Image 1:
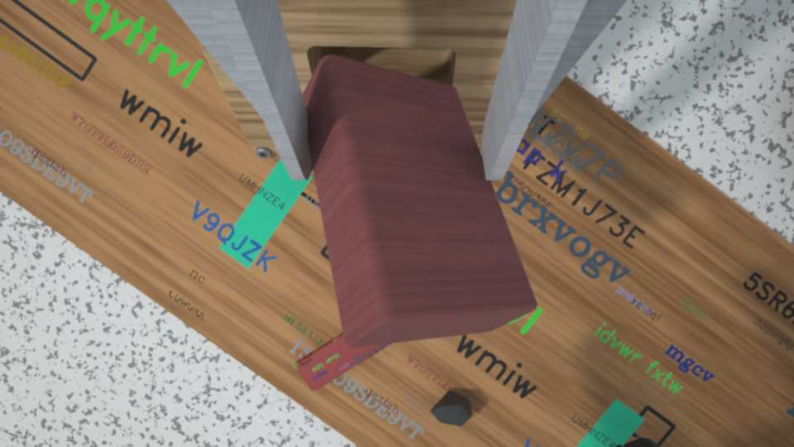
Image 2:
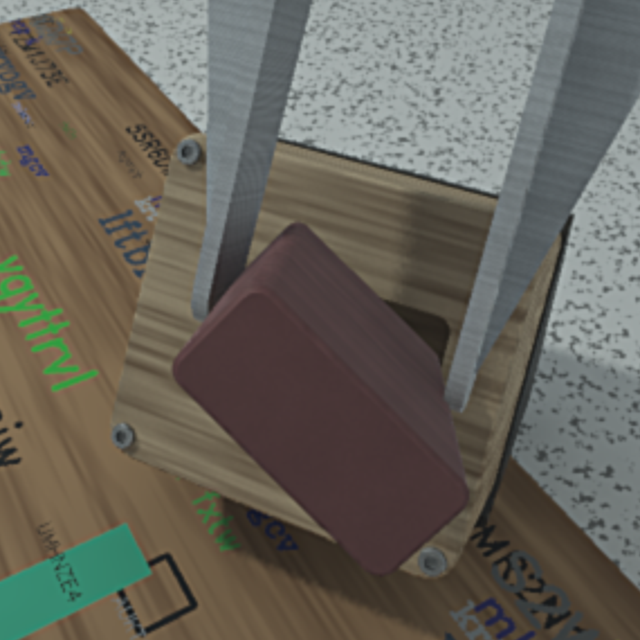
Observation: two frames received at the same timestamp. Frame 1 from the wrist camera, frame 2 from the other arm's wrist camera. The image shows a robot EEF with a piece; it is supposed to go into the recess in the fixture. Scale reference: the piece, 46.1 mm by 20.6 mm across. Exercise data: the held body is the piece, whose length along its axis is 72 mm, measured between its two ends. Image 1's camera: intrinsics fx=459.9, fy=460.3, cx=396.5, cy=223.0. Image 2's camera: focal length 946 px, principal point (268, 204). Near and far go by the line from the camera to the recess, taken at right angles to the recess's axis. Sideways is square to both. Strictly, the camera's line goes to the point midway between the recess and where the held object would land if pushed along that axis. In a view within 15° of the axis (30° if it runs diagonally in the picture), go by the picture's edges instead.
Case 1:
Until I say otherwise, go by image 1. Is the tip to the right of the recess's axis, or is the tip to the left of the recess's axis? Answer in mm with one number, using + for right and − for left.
0.2
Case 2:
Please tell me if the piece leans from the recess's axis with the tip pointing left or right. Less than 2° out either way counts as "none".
left
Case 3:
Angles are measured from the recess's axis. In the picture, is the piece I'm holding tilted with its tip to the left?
Yes
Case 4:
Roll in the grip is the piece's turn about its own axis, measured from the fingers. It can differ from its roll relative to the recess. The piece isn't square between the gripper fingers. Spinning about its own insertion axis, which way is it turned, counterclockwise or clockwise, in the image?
clockwise
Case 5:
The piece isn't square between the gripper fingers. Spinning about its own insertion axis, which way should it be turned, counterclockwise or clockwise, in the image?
counterclockwise
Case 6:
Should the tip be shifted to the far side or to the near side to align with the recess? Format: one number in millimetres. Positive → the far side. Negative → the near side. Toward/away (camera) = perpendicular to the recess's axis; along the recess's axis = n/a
5.5
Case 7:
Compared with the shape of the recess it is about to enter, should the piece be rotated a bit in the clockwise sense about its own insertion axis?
No
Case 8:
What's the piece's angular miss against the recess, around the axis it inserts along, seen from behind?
31 degrees clockwise
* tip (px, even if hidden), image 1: (381, 94)
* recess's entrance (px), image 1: (382, 73)
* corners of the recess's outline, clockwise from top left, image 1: (304, 45), (457, 48), (451, 97), (316, 94)
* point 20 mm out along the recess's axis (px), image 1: (378, 121)
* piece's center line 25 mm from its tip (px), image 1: (400, 161)
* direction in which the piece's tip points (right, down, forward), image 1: [-0.23, -0.88, 0.43]
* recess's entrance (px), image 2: (347, 333)
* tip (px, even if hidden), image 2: (338, 320)
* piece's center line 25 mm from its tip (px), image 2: (333, 349)
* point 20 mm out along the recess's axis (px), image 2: (321, 346)
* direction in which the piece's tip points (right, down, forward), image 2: [0.11, -0.11, 0.99]
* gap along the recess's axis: 14.1 mm
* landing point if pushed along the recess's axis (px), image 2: (356, 312)
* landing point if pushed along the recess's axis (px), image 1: (383, 60)
